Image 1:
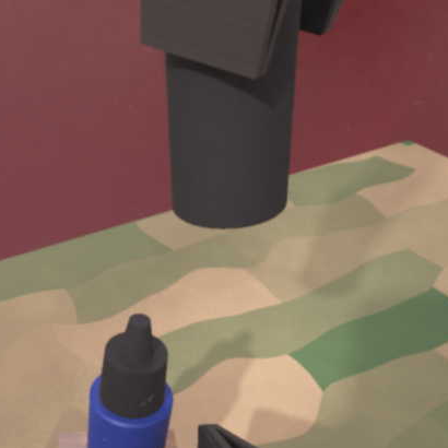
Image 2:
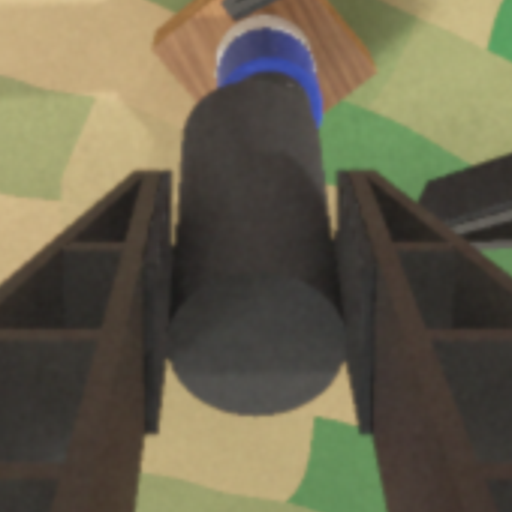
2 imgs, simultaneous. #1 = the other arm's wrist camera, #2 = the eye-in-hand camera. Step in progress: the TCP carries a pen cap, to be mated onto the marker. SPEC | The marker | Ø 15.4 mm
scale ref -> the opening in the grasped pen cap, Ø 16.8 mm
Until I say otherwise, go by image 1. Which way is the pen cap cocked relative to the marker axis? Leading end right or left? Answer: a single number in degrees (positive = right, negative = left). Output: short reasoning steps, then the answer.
Leading end at (228, 204)
20 mm back along its center line: (229, 82)
If it were straight, that would be at (252, 86)
The difference has a component of 23.1 px left
At about 6.75 px/mm, that's 23.1 / 6.75 = 3.4 mm
Its rear end leans asin(3.4 / 20) = 10° that way, so its leading end points right
So: 10
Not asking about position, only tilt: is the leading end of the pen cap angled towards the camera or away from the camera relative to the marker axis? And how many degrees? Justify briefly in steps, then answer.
If it were straight, the pen cap would be seen about 62° from end-on
It's seen about 66° from end-on
Its rear end leans 66 - 62 = 4° away from the camera, so its leading end points towards the camera
So: 4° towards
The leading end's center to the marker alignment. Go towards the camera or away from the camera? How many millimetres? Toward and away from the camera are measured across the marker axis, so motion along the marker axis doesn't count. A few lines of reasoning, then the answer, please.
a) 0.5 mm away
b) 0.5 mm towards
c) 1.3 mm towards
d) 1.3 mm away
Image 1: leading end at (228, 204), marker at (139, 320)
Image 2: leading end at (250, 140), marker at (272, 152)
Let g be the gap along the axis, d the offset away from image 1's camera, and s the offset to the right in image 1
s ≈ 12.9 mm
In image 1 it looks 21.3 mm out along the axis: 0.77 g + 0.64 d - 0.04 s = 21.3
In image 2 it looks -2.9 mm across the axis (right is positive): -0.95 d - 0.32 s = -2.9
Solving: g = 29.4 mm, d = -1.3 mm
So: d
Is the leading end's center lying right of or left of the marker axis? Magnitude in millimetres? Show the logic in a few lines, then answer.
Leading end at (228, 204), marker at (139, 320)
Gap along the axis ≈ 29.6 mm
Pushed straight on, it lands at (201, 333)
Its miss has a component of 63.2 px right
Scale that way ≈ 4.9 px/mm
Offset = 63.2 / 4.9 = 12.9 mm
So: 12.9 mm right
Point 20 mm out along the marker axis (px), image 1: (149, 238)
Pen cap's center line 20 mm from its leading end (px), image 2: (253, 220)
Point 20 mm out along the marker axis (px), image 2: (276, 197)
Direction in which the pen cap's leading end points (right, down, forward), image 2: [0.00, -0.39, 0.92]
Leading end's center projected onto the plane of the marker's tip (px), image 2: (248, 80)
